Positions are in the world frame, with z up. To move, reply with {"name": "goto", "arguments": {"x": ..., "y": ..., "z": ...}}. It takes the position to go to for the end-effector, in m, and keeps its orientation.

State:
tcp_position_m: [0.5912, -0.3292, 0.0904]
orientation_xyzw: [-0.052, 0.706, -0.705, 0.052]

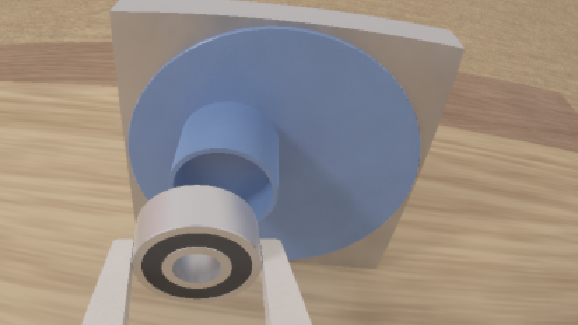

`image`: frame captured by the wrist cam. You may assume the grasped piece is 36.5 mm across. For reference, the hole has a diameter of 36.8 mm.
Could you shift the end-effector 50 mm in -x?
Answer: {"name": "goto", "arguments": {"x": 0.5412, "y": -0.3292, "z": 0.0904}}
